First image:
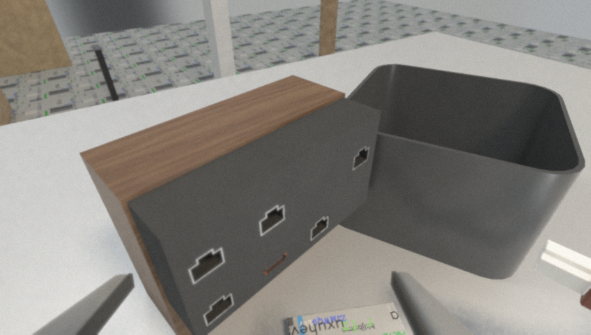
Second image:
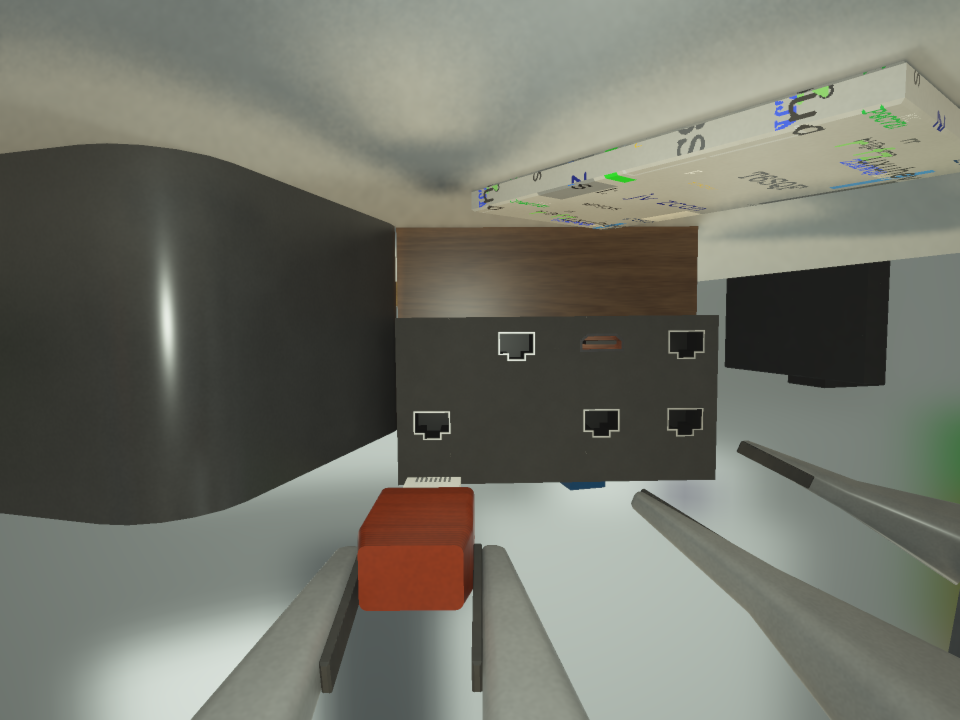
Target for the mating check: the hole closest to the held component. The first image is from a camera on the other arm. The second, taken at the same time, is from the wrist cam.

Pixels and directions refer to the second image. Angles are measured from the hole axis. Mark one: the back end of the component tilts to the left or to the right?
left
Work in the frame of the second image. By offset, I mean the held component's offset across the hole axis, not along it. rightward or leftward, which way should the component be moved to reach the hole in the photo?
leftward
